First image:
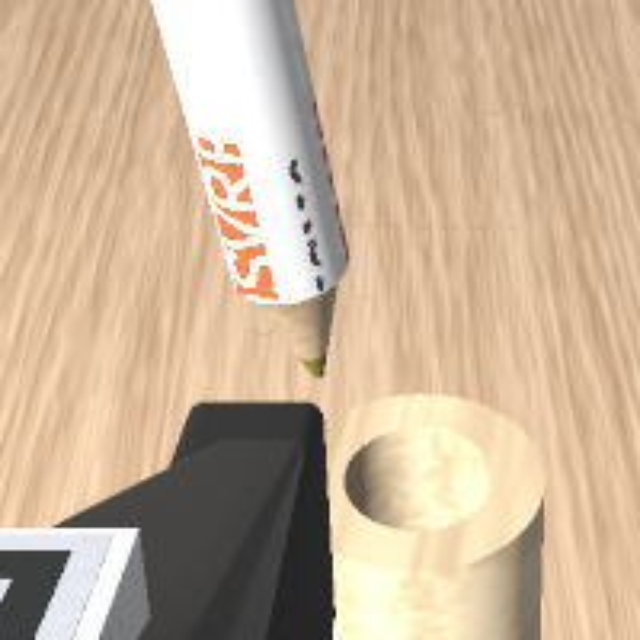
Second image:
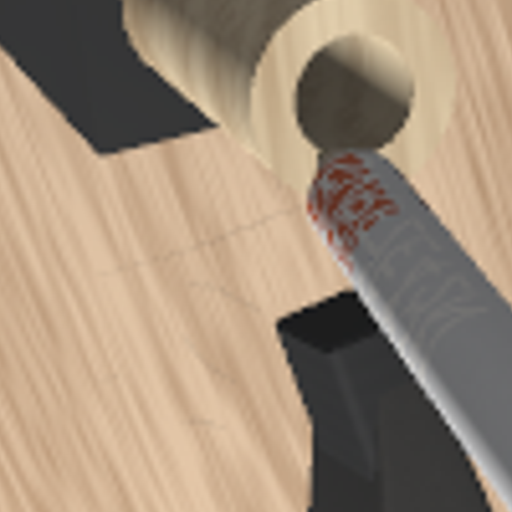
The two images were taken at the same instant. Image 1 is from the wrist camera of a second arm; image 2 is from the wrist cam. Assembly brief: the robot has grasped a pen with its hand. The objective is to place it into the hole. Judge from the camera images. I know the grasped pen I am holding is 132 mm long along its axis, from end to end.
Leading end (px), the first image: (318, 374)
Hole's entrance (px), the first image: (418, 477)
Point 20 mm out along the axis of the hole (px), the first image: (409, 287)
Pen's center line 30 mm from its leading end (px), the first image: (235, 46)
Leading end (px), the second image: (323, 153)
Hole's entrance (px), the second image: (354, 96)
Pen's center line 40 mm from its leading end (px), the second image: (460, 337)
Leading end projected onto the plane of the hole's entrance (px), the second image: (283, 122)
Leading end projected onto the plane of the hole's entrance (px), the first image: (328, 475)

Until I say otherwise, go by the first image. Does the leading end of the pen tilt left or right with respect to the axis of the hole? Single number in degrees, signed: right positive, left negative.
6

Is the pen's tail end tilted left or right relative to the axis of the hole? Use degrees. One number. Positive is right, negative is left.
-6

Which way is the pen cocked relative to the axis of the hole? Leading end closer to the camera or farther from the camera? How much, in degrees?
Farther, 2°

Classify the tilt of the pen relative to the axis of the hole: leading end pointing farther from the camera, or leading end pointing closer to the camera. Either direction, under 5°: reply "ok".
ok

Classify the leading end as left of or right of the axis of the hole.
Left

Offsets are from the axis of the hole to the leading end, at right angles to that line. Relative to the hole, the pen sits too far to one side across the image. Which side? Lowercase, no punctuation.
left

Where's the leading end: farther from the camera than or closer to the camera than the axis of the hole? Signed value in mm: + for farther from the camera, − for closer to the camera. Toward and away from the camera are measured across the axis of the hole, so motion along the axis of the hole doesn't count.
1.0

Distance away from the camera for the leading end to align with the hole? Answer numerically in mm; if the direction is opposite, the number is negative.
-1.0

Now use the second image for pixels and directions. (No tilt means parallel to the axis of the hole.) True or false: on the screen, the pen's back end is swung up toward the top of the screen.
False

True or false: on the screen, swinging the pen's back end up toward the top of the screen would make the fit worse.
False
